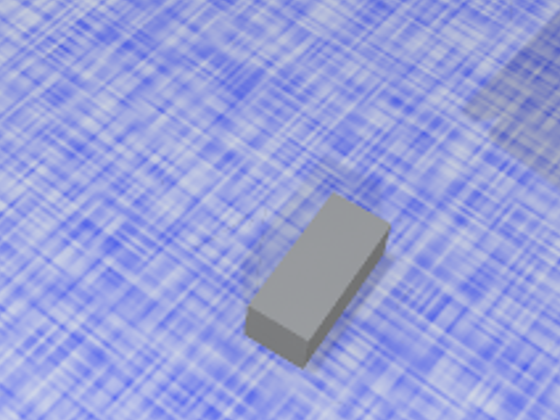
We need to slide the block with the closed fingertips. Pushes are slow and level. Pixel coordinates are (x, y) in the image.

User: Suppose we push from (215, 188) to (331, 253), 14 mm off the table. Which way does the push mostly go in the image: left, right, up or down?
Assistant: right

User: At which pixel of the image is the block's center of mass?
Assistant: (318, 278)

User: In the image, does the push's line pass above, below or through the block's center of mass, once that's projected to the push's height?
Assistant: Above it

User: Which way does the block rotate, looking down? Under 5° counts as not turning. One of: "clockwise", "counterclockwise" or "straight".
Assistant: clockwise
